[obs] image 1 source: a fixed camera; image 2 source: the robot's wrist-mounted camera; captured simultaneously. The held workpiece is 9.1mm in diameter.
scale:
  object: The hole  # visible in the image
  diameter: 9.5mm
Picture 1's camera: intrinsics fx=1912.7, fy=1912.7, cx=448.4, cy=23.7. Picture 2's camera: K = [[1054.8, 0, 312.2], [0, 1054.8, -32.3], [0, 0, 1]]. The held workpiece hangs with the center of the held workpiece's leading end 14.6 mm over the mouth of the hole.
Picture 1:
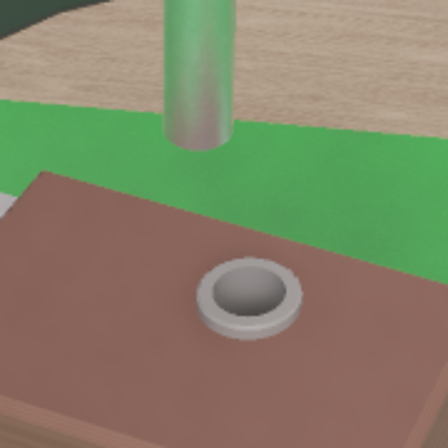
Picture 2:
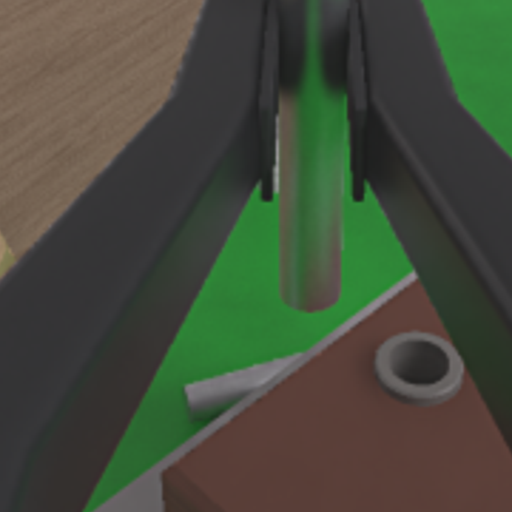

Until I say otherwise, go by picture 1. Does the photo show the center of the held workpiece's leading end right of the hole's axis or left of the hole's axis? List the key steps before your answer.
Leading end at (198, 128), hole at (249, 291)
Gap along the axis ≈ 14.6 mm
Pushed straight in, it lands at (200, 214)
Its miss has a component of 48.0 px left
Scale that way ≈ 7.6 px/mm
Offset = 48.0 / 7.6 = 6.3 mm
Final answer: Left
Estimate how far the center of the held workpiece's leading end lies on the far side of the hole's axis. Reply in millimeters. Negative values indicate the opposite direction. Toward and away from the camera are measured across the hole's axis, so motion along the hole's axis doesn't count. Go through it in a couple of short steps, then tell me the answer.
Picture 1: leading end at (198, 128), hole at (249, 291)
Picture 2: leading end at (310, 291), hole at (418, 361)
Let g be the gap along the axis, d the offset away from picture 1's camera, and s the offset to the right in picture 1
s ≈ -6.3 mm
In picture 1 it looks 21.2 mm out along the axis: 0.73 g + 0.68 d + 0.01 s = 21.2
In picture 2 it looks -16.5 mm across the axis (right is positive): -0.98 d + 0.2 s = -16.5
Solving: g = 14.6 mm, d = 15.6 mm
Final answer: 15.6
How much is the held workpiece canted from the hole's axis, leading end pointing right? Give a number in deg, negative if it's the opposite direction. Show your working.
Leading end at (198, 128)
10 mm back along its center line: (199, 67)
If it were straight, that would be at (196, 67)
The difference has a component of 2.2 px right
At about 7.86 px/mm, that's 2.2 / 7.86 = 0.3 mm
Its tail end leans asin(0.3 / 10) = 2° that way, so its leading end points left
Final answer: -2
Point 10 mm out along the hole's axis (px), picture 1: (249, 232)
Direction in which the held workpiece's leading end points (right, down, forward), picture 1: [-0.08, 0.82, 0.57]
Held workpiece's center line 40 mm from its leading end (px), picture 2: (312, 48)
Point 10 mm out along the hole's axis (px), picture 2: (421, 311)
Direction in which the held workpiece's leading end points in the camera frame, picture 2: [-0.01, 0.92, 0.38]
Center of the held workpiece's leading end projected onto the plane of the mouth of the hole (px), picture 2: (310, 366)
